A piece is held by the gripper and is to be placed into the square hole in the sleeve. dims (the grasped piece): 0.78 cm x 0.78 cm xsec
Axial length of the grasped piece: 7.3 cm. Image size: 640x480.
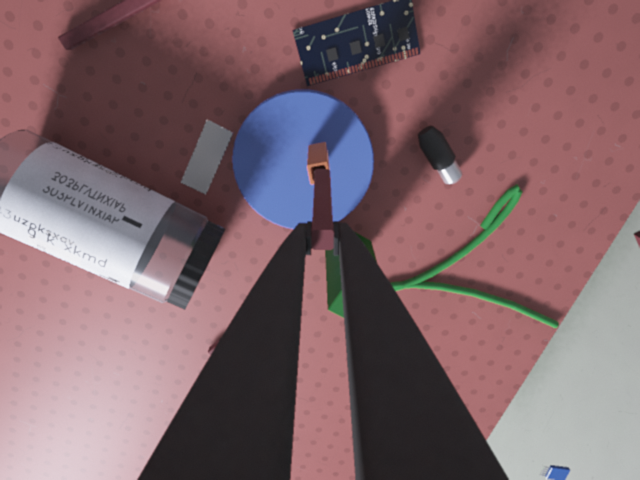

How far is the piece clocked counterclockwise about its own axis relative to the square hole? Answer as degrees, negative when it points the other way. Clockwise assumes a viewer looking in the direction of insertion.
-10.1
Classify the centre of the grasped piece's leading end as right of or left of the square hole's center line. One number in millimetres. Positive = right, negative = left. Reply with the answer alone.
1.7
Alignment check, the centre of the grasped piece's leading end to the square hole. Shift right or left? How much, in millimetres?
1.7 mm left
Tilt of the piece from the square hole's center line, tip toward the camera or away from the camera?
toward
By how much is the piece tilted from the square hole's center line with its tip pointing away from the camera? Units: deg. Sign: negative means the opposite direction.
-1.7
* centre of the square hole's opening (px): [318, 173]
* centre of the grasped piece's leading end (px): [322, 176]
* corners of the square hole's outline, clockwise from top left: [309, 167], [325, 164], [327, 179], [312, 181]
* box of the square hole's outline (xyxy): [309, 164, 327, 181]
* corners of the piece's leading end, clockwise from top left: [314, 169], [330, 169], [330, 184], [314, 184]
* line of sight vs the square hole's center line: 15.4°
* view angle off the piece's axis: 17.5°
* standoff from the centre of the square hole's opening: 10.6 mm
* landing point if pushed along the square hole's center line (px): [322, 171]
